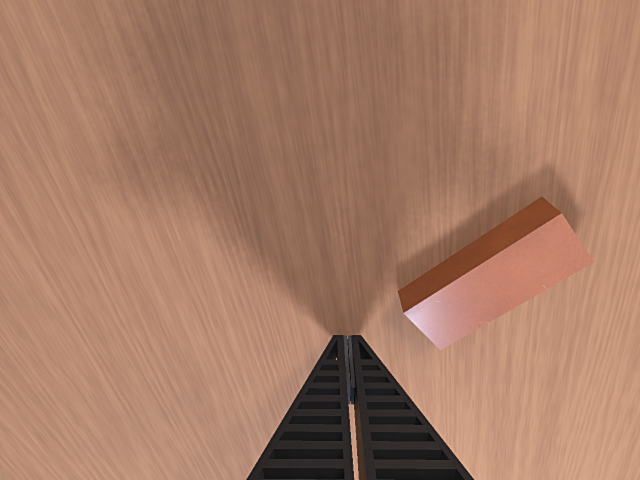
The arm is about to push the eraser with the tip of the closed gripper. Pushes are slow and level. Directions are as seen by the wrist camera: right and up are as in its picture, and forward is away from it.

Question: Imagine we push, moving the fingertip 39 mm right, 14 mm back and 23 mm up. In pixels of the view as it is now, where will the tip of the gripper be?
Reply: (453, 289)

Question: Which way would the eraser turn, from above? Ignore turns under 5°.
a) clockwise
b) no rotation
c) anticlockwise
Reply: b

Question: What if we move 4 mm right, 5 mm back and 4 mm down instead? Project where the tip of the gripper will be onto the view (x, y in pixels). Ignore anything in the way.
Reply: (358, 356)
